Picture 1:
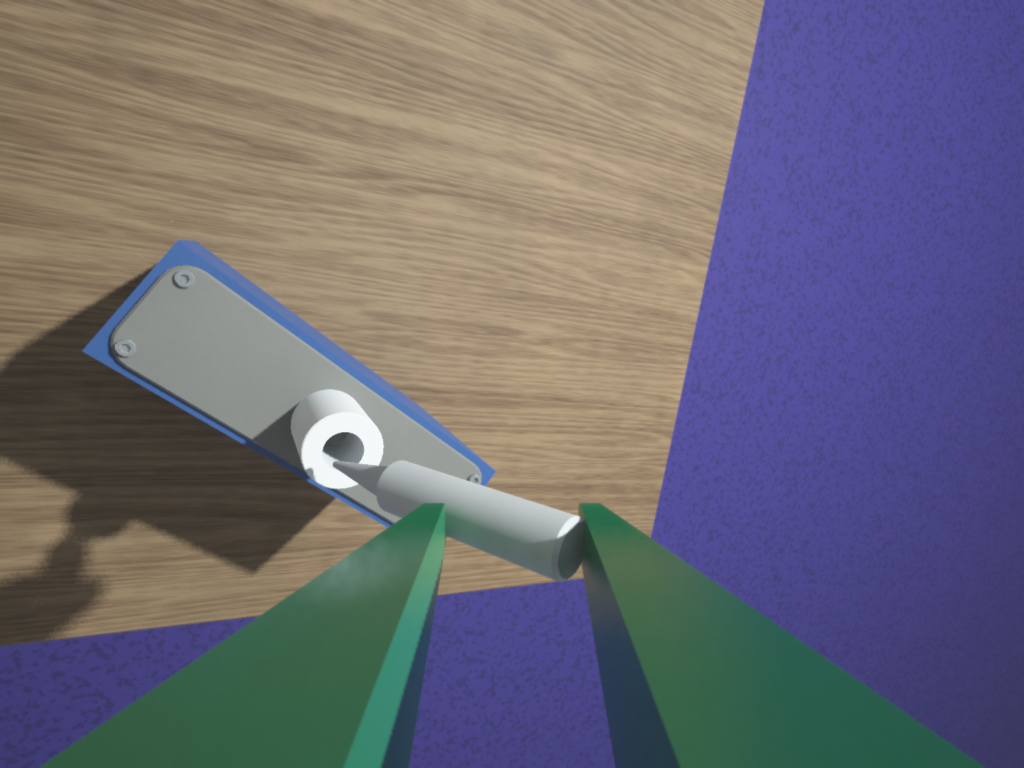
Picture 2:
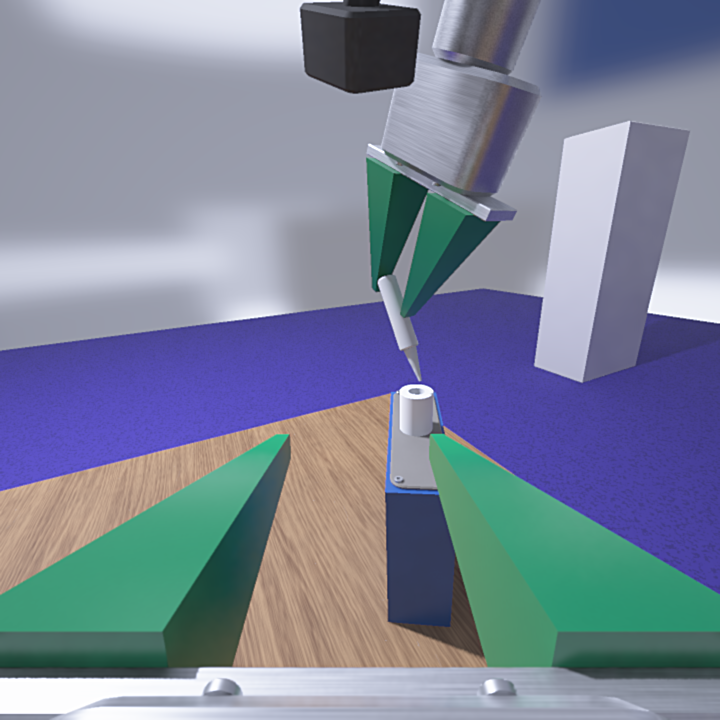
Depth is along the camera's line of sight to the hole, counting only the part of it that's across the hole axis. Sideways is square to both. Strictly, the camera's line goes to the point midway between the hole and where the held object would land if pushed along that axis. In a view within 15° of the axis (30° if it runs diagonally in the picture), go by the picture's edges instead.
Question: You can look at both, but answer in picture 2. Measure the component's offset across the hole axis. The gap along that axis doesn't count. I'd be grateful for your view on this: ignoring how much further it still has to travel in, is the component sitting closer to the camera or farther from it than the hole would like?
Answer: closer

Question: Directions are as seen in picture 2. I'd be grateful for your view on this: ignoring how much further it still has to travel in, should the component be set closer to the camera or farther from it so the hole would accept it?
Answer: farther

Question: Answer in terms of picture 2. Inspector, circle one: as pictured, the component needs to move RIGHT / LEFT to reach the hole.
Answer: Left

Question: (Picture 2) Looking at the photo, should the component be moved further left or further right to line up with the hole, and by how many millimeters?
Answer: Further left, 3 mm

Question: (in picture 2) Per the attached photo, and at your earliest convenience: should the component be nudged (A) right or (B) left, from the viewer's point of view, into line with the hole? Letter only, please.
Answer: B

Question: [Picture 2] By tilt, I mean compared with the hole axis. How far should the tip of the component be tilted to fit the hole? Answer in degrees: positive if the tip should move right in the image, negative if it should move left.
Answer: -19°

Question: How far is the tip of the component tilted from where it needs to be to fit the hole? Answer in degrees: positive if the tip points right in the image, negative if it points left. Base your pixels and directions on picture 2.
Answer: +19°

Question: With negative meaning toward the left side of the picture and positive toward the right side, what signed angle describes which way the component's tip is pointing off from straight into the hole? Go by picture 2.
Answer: +19°

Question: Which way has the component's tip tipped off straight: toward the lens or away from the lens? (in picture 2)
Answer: Toward the lens, by 20°.

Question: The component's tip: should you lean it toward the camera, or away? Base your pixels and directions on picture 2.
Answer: away

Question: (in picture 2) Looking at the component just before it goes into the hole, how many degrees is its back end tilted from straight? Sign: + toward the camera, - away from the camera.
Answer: -20°
